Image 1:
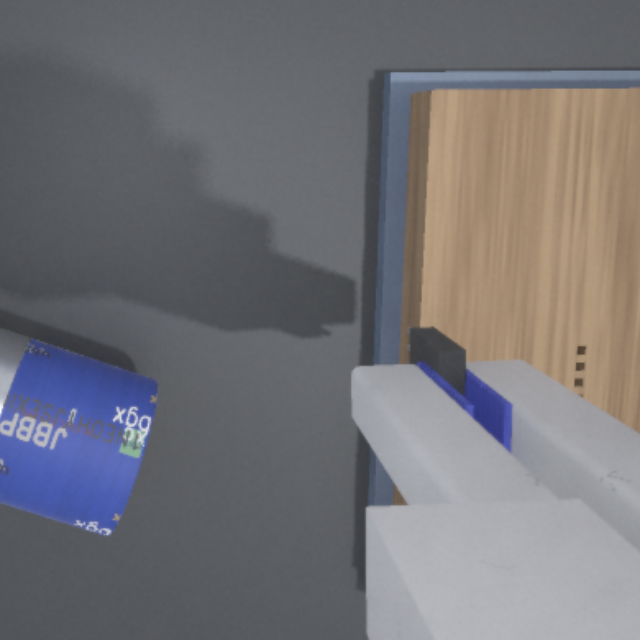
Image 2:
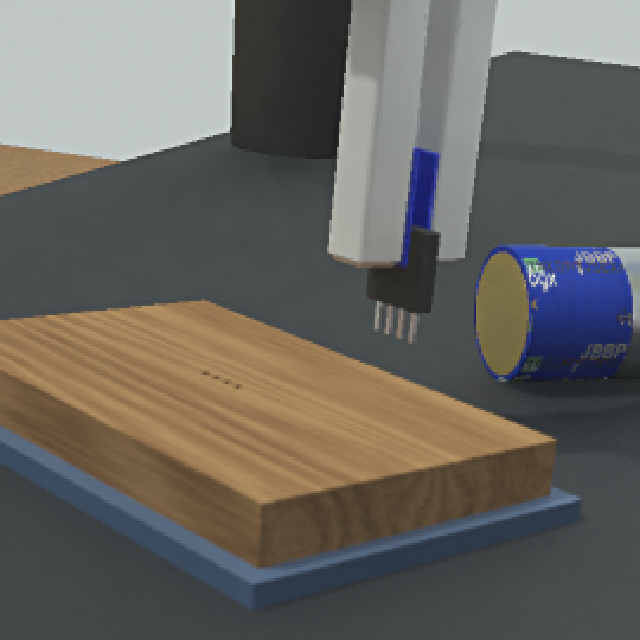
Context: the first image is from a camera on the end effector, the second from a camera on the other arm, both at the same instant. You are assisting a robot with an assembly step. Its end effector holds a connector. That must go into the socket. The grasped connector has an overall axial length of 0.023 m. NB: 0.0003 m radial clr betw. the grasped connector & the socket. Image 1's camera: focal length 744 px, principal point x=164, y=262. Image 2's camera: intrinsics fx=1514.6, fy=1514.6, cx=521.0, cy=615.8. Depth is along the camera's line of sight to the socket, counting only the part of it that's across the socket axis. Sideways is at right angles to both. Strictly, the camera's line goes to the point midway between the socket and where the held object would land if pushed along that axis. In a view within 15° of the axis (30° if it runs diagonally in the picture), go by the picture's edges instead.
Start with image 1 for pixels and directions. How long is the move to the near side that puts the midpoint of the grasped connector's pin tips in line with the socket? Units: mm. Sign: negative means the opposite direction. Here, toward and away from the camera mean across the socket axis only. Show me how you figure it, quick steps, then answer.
Image 1: tip at x=410, y=355, socket at x=579, y=374
Image 2: tip at x=394, y=335, socket at x=221, y=379
Let g be the gap along the axis, d the offset away from image 1's camera, and s the offset downward in image 1
s ≈ 15.1 mm
In image 1 it looks -26.7 mm out along the axis: 0.58 g + 0.82 d - 0.06 s = -26.7
In image 2 it looks 11.1 mm out along the axis: 0.96 g - 0.02 d + 0.28 s = 11.1
Solving: g = 6.4 mm, d = -36.0 mm
So: -36.0

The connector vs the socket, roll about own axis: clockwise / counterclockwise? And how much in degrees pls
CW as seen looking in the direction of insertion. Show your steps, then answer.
Across its tip, its midline runs from x=409, y=383 to x=410, y=327
Matched to the socket, that would run from x=408, y=383 to x=411, y=327
So it's rolled about 2° counterclockwise
So: Counterclockwise, 2°

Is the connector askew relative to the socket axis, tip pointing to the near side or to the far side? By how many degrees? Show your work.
Tip at x=410, y=355
10 mm back along its center line: x=426, y=370
If it were straight, that would be at x=429, y=371
The difference has a component of 2.1 px to the near side
At about 5.13 px/mm, that's 2.1 / 5.13 = 0.4 mm
Its rear end leans asin(0.4 / 10) = 2° that way, so its tip points to the far side
So: Far side, 2°

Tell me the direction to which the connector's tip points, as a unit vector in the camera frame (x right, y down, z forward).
[0.02, -0.16, 0.99]

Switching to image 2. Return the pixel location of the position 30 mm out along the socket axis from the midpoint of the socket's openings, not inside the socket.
x=226, y=225

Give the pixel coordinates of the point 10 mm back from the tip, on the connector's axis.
x=399, y=288

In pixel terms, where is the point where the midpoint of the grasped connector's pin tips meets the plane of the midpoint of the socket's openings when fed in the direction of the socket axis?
x=392, y=366

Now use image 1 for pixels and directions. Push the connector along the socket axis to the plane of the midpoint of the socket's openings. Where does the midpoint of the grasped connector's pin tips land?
x=398, y=346

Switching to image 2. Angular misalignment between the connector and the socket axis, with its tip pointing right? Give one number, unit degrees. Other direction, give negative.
-2

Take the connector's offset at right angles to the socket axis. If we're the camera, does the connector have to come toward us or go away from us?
toward us
